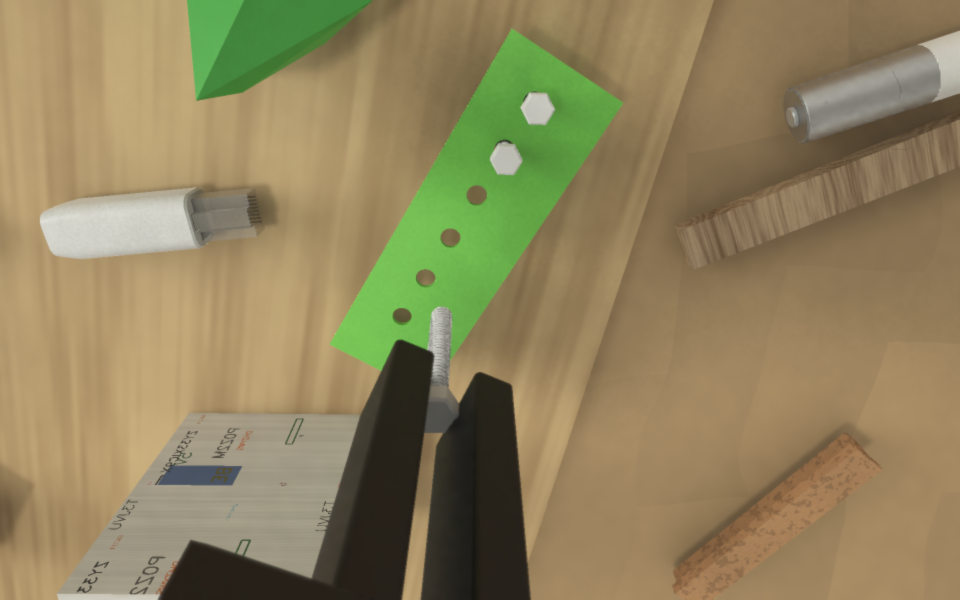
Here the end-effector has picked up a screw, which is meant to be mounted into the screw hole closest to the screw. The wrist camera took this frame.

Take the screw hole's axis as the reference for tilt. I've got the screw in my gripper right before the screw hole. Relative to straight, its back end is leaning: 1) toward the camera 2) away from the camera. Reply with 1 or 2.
2
